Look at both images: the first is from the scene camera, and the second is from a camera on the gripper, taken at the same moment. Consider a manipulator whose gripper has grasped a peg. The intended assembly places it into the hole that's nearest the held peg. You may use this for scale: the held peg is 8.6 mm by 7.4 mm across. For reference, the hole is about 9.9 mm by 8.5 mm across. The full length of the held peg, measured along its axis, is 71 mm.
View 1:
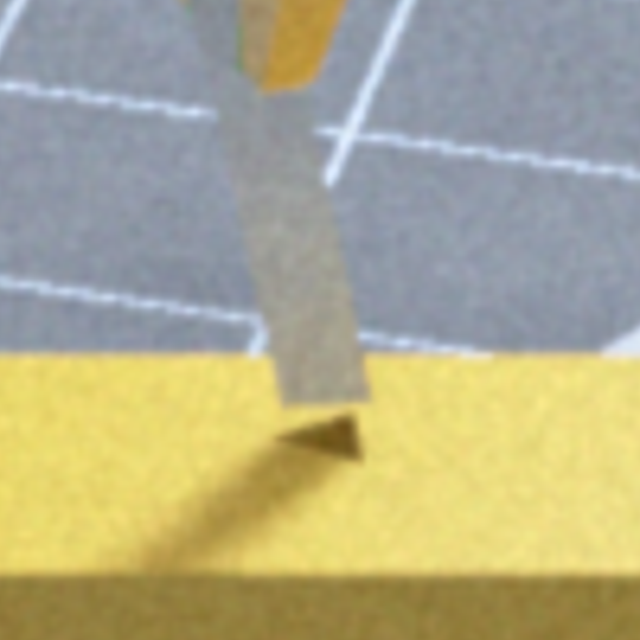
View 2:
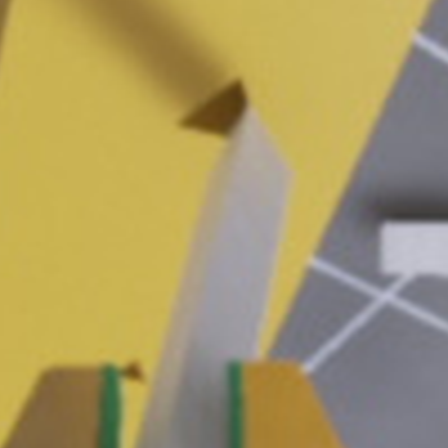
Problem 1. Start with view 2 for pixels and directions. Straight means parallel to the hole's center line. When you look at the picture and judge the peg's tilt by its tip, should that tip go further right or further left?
The tip should go further left.

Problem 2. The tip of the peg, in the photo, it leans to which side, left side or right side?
right

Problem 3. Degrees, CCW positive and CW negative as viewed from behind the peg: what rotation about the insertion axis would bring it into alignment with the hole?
-18°

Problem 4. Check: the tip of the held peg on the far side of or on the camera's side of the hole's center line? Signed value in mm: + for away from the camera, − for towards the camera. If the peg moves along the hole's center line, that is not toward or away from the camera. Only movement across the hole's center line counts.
0.6

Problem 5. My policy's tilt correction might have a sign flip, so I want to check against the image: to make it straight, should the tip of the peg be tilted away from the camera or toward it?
The tip should be tilted toward the camera.

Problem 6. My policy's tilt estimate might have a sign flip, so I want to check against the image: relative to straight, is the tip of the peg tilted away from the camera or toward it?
The tip is tilted away from the camera.

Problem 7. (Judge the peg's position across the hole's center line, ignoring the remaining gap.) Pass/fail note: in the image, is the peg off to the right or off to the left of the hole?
Off to the right
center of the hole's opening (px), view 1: (330, 437)
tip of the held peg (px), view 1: (329, 386)
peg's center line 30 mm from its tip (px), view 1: (279, 154)
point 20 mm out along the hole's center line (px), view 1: (348, 253)
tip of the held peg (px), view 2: (250, 149)
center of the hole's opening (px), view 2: (226, 117)
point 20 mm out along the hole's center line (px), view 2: (227, 259)
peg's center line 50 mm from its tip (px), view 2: (183, 427)
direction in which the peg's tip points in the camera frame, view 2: [0.01, -0.66, 0.75]
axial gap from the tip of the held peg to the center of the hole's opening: 4.1 mm
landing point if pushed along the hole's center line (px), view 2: (249, 122)
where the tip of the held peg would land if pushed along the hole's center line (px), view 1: (326, 423)
